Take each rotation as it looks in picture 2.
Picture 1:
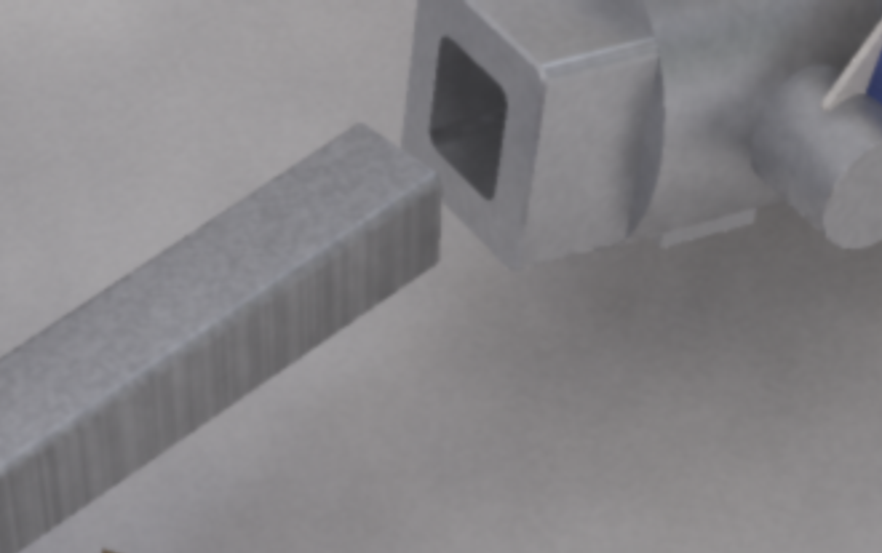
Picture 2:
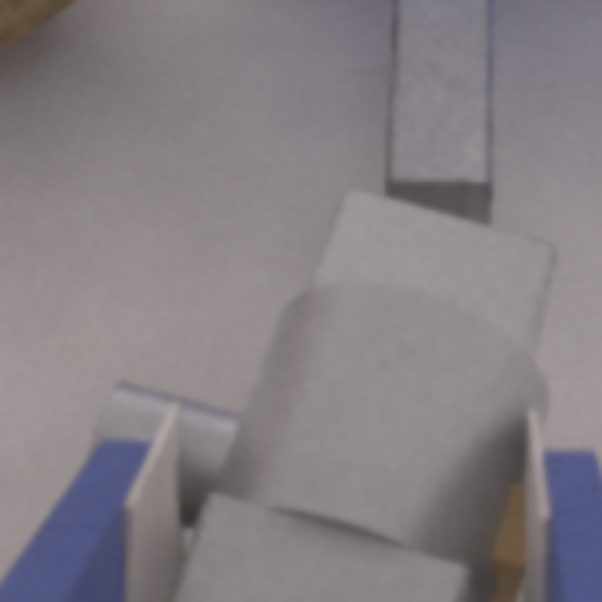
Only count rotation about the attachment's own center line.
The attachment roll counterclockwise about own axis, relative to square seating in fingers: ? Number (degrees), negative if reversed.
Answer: -3
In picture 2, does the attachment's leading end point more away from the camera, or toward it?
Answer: away
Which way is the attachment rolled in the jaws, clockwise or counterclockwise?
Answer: clockwise
